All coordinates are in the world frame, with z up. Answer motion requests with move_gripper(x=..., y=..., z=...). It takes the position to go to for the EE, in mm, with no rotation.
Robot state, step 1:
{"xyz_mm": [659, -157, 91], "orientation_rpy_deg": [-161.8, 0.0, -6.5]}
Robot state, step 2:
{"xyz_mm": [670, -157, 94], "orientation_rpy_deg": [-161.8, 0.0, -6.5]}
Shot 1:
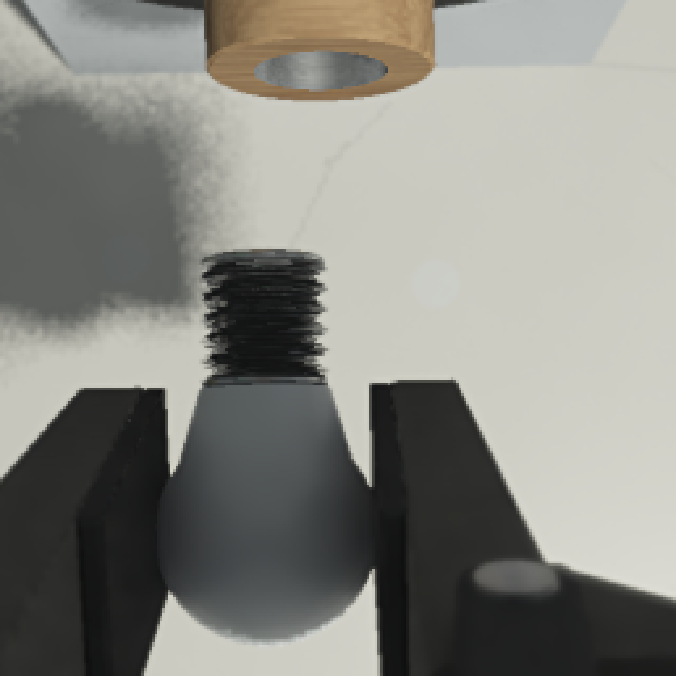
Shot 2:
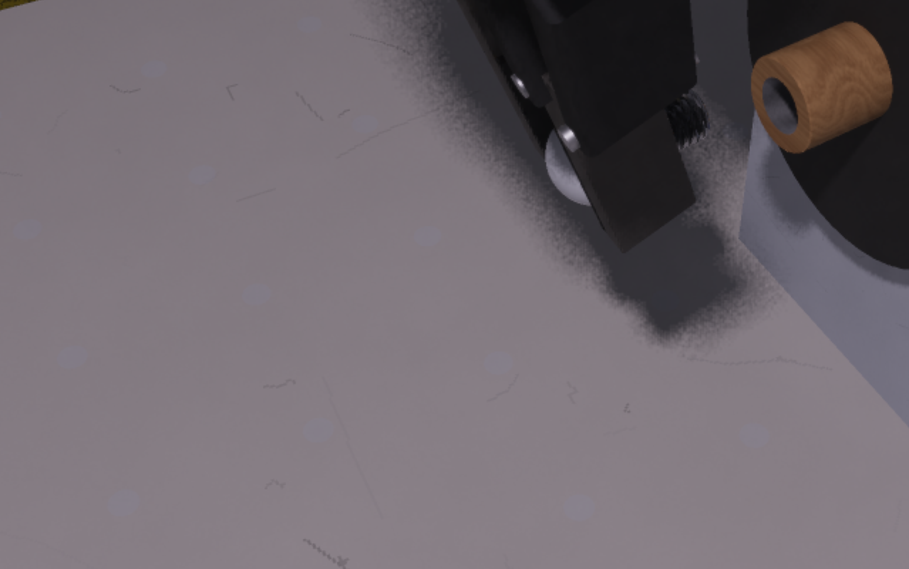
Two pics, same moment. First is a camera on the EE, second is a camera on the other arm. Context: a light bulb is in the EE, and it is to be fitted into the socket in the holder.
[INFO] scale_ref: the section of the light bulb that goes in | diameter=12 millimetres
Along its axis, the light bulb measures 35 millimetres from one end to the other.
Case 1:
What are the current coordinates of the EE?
[670, -157, 94]
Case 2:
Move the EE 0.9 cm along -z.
move_gripper(x=670, y=-157, z=85)
